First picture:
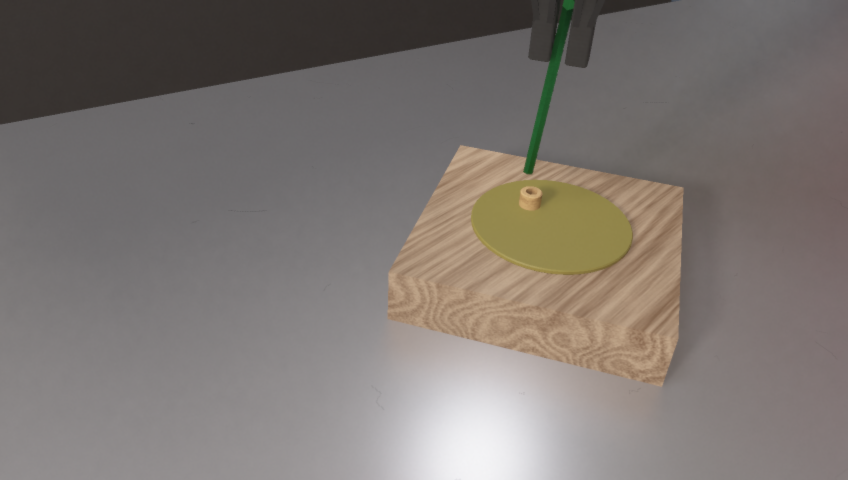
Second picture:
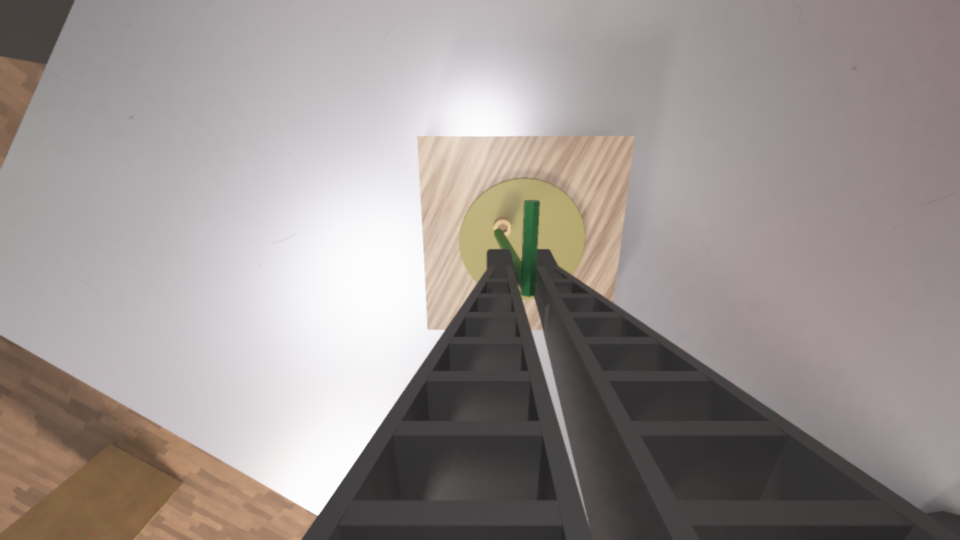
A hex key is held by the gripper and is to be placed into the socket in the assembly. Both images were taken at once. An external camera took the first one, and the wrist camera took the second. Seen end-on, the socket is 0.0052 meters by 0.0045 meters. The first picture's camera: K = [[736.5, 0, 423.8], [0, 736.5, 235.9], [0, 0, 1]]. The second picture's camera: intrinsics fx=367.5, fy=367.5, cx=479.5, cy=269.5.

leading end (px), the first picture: (528, 172)
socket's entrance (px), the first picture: (531, 191)
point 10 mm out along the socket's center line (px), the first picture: (535, 170)
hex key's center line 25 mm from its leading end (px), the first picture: (541, 116)
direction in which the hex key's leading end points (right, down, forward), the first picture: [-0.12, 0.80, 0.59]
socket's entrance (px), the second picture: (502, 228)
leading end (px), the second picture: (498, 232)
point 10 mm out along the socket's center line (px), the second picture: (504, 233)
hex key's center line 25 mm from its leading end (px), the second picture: (505, 246)
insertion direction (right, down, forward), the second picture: [0.00, -0.33, 0.94]
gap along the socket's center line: 8 mm
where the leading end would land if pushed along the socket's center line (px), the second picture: (497, 228)
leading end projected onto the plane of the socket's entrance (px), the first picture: (525, 190)
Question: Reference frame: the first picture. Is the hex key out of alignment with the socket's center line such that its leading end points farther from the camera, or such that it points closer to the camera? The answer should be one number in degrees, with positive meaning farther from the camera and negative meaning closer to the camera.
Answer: 0
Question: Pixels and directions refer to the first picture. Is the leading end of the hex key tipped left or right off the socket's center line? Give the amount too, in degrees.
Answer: 4 degrees left
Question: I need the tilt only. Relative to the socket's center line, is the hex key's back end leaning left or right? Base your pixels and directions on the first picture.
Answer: right
